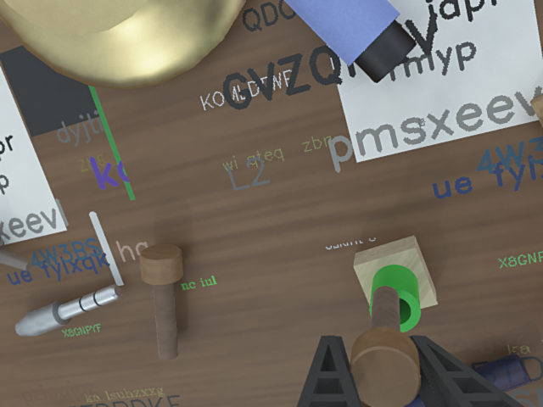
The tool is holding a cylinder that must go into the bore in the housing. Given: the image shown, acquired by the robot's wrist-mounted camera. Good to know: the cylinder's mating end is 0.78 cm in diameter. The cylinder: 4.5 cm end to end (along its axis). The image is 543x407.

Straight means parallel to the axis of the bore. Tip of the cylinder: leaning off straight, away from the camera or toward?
Away

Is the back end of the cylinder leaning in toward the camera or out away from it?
toward

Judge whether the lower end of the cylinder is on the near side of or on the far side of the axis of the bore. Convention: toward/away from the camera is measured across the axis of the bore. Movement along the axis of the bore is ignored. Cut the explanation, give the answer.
near side

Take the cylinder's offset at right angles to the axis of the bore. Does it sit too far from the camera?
No.

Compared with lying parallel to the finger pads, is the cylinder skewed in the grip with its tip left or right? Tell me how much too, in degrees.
right, 14°
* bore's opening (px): (394, 311)
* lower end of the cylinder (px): (385, 298)
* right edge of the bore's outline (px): (411, 312)
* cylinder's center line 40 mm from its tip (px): (384, 368)
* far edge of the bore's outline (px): (394, 325)
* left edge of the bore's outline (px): (378, 310)
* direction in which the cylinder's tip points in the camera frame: [0.22, -0.23, 0.95]

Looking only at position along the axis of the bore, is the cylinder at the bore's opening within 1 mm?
yes
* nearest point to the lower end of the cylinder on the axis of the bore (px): (394, 311)
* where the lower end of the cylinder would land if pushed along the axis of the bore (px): (385, 297)
